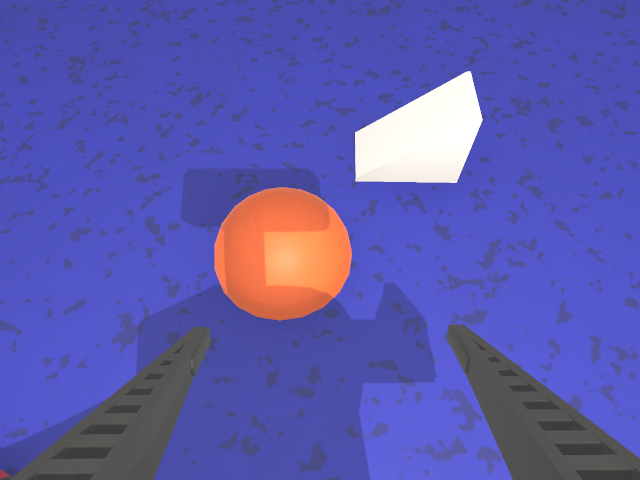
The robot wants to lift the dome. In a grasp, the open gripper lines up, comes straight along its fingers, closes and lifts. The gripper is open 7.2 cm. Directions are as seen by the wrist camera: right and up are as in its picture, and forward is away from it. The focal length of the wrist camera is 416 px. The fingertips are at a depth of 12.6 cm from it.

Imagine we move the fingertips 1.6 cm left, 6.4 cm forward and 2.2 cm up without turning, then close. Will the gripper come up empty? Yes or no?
Yes

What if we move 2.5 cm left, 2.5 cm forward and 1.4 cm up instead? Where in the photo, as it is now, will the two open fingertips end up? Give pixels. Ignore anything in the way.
(160, 281) and (358, 279)

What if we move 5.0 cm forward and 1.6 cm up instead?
(241, 269) and (411, 267)

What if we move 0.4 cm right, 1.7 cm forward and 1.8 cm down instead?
(235, 375) and (444, 373)
